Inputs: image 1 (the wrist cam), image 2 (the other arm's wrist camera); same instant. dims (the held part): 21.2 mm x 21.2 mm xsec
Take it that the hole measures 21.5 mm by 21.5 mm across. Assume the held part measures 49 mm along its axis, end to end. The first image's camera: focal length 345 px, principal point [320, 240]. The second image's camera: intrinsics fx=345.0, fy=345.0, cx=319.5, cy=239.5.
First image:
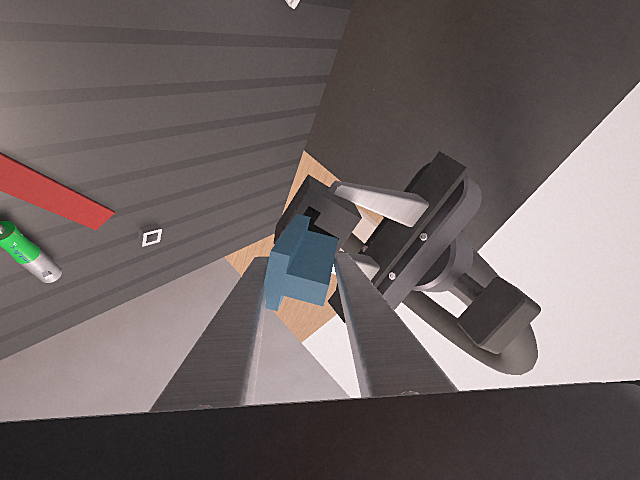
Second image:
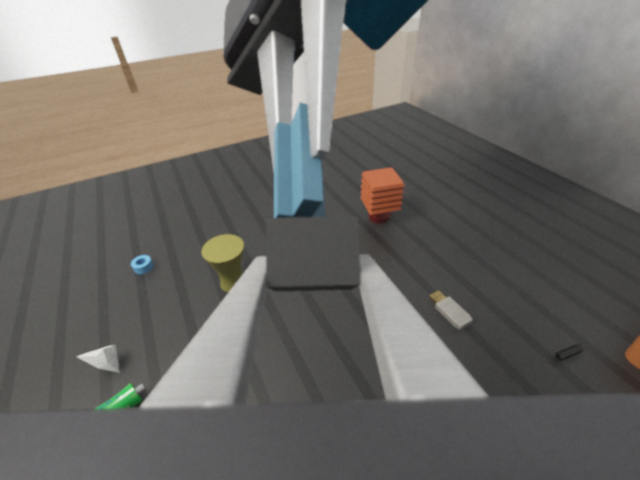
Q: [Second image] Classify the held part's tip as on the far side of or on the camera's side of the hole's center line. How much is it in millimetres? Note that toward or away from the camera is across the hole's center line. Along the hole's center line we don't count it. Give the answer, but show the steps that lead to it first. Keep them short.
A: The second image: leading end at [305, 212], hole at [307, 226]
The first image: leading end at [313, 240], hole at [316, 235]
Let g be the gap along the axis, d the offset away from the second image's camera, and s the offset to the right in the second image
s ≈ -0.9 mm
In the second image it looks 5.8 mm out along the axis: 0.97 g - 0.24 d = 5.8
In the first image it looks -1.3 mm across the axis (right is positive): -0.78 d + 0.63 s = -1.3
Solving: g = 6.2 mm, d = 0.9 mm
Final answer: 0.9 mm to the far side

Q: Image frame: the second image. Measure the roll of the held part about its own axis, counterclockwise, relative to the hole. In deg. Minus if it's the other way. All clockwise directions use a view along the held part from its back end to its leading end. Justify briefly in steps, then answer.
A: Across its leading end, its midline runs from [280, 209] to [328, 215]
Matched to the hole, that would run from [279, 213] to [330, 211]
So it's rolled about 19° counterclockwise
Final answer: 19

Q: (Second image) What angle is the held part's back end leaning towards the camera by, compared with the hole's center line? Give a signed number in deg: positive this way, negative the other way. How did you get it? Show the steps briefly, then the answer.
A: Leading end at [305, 212]
30 mm back along its center line: [302, 152]
If it were straight, that would be at [303, 145]
The difference has a component of 6.2 px away from the camera
At about 1.05 px/mm, that's 6.2 / 1.05 = 5.9 mm
Its back end leans asin(5.9 / 30) = 11° that way, so its leading end points towards the camera
Final answer: -11

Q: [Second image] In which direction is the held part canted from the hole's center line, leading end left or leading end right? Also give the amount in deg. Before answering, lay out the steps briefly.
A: Leading end at [305, 212]
30 mm back along its center line: [302, 152]
If it were straight, that would be at [303, 145]
The difference has a component of 1.4 px left
At about 2.28 px/mm, that's 1.4 / 2.28 = 0.6 mm
Its back end leans asin(0.6 / 30) = 1° that way, so its leading end points right
Final answer: 1° right
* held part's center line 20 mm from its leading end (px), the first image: [307, 256]
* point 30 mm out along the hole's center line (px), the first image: [320, 264]
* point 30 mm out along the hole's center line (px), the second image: [306, 157]
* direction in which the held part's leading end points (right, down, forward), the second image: [0.05, 0.92, -0.39]
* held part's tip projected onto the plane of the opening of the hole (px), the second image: [305, 227]
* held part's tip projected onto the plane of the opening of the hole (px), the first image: [313, 235]

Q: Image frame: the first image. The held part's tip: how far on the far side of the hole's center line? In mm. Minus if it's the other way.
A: 0.0
